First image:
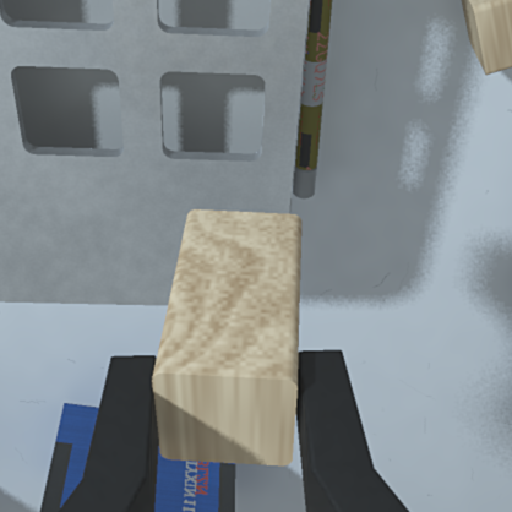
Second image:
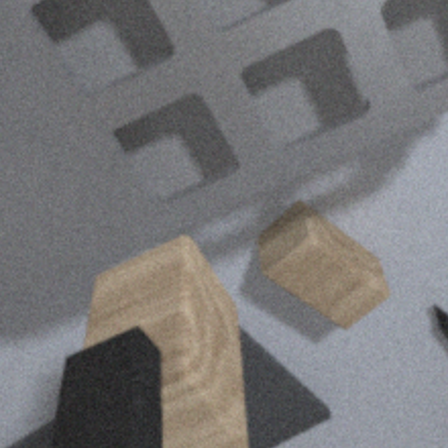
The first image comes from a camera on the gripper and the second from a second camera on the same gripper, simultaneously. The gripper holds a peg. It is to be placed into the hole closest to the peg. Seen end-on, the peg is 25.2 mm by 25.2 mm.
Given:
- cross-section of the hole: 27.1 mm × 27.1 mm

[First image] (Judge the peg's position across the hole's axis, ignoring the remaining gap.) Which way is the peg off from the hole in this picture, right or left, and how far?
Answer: Right, 8.9 mm
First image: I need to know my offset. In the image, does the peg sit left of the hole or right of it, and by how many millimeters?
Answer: Right of it, 8.9 mm
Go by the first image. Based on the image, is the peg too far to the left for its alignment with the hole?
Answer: No
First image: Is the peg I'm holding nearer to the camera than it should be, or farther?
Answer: It's farther than it should be.
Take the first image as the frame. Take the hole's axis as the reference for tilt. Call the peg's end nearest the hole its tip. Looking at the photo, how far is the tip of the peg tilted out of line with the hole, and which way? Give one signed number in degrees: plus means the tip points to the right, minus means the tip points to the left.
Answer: 4°
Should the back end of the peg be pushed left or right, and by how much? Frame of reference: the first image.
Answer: Right, 4°
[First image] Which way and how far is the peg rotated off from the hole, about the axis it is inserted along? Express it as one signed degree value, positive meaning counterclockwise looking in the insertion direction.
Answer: +2°
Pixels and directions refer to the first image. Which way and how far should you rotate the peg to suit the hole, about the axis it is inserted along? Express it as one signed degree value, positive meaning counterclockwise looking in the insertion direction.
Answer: -2°
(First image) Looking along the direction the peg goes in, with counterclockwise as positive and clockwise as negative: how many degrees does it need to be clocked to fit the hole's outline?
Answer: -2°
